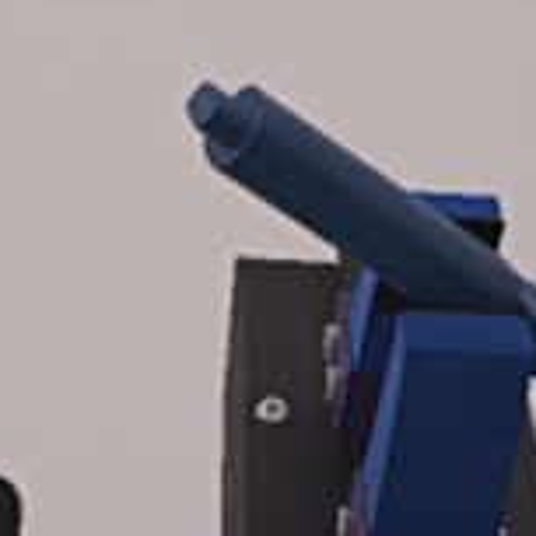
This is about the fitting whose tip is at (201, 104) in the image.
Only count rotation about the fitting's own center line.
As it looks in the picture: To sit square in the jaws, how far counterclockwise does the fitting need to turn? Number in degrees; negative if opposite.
-19.3
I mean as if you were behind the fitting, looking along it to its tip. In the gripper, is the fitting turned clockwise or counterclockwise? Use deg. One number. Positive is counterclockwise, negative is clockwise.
-19.3
